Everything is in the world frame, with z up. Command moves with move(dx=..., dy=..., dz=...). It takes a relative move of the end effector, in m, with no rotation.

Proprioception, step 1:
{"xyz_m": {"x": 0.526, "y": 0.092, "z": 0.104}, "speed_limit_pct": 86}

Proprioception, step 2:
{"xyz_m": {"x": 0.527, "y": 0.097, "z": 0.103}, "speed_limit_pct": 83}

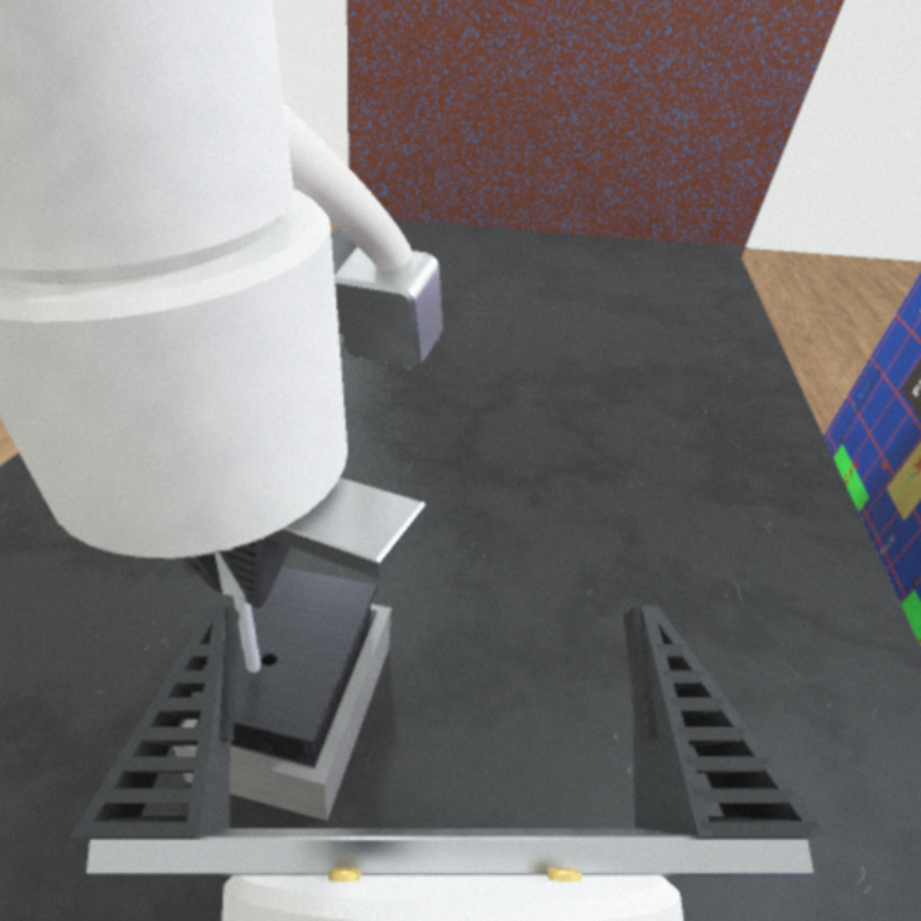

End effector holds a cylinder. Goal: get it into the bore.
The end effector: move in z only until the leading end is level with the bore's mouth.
move(dx=0.000, dy=0.000, dz=-0.001)
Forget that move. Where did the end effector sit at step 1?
{"x": 0.526, "y": 0.092, "z": 0.104}
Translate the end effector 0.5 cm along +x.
move(dx=0.005, dy=0.000, dz=0.000)
